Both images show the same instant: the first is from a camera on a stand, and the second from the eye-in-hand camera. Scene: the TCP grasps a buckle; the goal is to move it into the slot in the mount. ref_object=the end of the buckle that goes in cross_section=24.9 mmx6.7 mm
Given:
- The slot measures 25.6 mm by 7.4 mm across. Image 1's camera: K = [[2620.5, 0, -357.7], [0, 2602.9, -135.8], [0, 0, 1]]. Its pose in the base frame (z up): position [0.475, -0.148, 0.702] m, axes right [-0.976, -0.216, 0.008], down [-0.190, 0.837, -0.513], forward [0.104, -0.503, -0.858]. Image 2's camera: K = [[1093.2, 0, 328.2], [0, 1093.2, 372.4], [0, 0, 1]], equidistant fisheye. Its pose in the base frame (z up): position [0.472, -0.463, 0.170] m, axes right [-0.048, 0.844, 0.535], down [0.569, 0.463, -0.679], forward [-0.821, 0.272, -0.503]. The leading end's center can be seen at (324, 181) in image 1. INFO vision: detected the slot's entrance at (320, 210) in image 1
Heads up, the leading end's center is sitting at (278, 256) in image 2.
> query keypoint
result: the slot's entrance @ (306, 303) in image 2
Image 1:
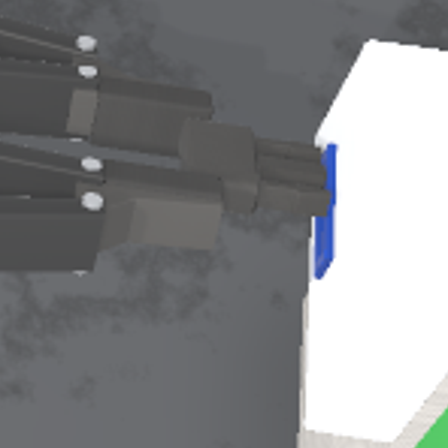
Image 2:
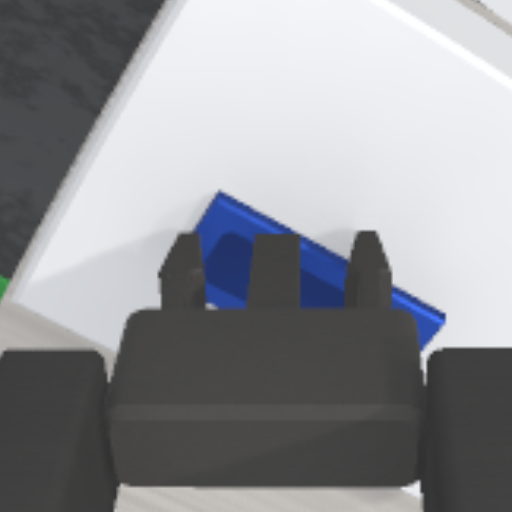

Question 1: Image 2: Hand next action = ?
Roll the buckle 32° clockwise, as seen from its back end. Move the buckle 4 mm right and 6 mm away from the camera. Then guide it straight in.

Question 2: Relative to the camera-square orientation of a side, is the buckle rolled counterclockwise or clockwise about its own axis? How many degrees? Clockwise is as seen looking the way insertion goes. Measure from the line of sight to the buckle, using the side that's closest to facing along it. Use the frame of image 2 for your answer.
counterclockwise, 5°
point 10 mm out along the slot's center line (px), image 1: (279, 203)
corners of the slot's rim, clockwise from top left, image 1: (325, 156), (322, 252), (315, 263), (318, 169)
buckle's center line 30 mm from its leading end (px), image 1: (200, 163)
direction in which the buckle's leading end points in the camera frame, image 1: [0.99, 0.14, -0.08]
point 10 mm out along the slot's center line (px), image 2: (305, 353)
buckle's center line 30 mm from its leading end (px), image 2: (265, 425)
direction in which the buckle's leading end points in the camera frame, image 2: [0.00, -0.59, 0.80]
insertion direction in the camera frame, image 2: [0.00, -0.59, 0.80]
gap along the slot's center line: 0 mm
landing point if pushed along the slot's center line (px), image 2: (278, 256)
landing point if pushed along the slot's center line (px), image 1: (324, 181)
